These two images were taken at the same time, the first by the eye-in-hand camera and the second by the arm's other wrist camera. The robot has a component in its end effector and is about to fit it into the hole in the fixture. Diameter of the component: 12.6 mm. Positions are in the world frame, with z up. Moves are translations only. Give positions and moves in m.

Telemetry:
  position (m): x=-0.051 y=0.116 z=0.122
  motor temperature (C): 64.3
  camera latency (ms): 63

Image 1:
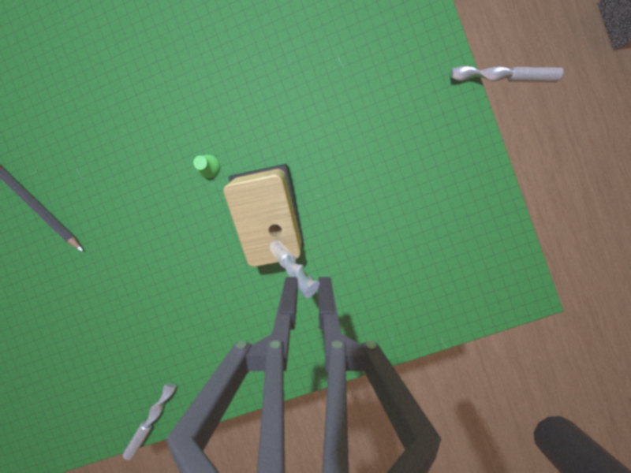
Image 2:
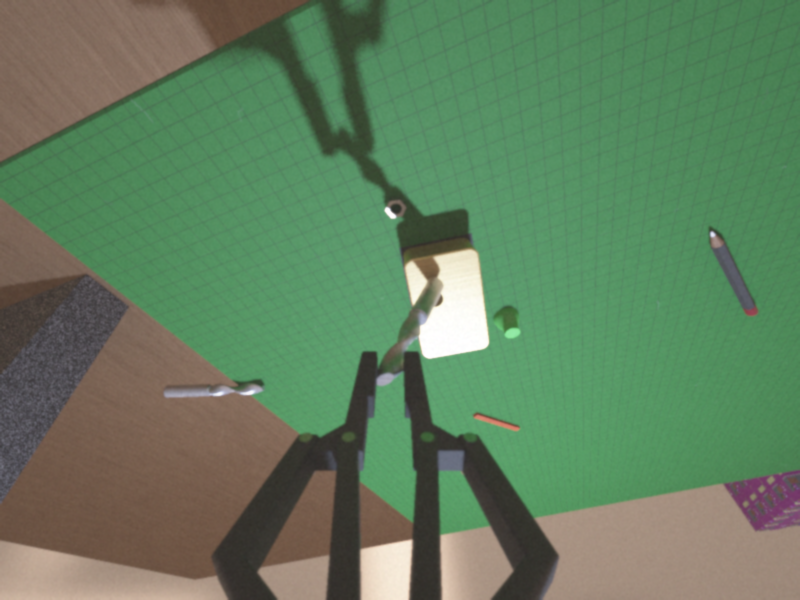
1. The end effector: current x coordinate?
-0.051 m
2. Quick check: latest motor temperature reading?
64.3 C
